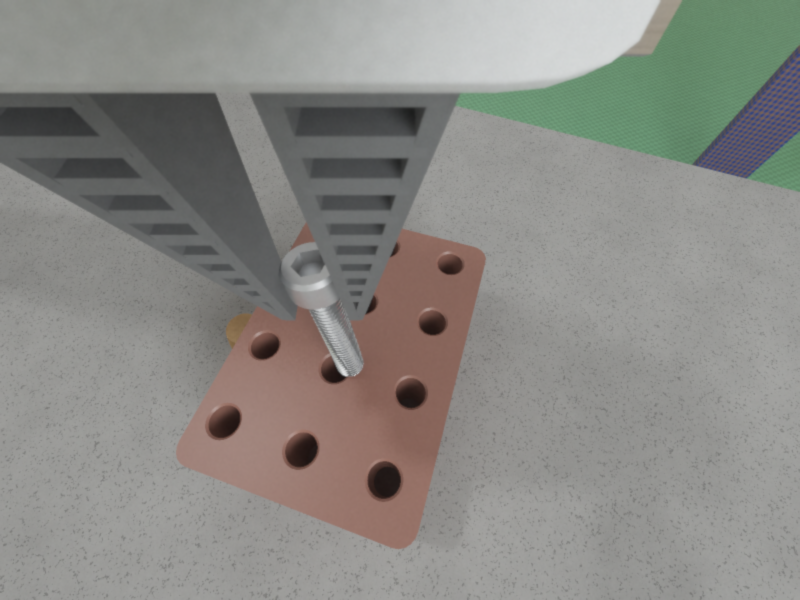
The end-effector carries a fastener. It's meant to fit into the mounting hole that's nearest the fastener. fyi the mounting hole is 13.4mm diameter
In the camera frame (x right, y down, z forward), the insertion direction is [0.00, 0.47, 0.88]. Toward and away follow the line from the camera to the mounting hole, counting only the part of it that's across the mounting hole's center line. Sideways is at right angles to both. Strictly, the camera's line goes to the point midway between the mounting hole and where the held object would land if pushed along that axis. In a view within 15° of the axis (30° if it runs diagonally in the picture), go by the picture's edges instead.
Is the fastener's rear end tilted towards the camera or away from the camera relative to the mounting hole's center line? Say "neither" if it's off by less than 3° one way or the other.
away
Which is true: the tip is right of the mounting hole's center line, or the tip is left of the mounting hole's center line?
right
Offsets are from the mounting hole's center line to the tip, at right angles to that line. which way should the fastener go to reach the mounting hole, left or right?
left
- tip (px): (350, 364)
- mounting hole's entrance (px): (335, 367)
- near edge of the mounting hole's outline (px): (341, 380)
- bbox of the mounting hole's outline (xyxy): [320, 353, 349, 382]
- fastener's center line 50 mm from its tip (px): (325, 302)
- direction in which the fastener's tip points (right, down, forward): [0.05, 0.57, 0.82]
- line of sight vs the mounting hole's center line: 20.1°
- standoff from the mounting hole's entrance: 2.1 mm
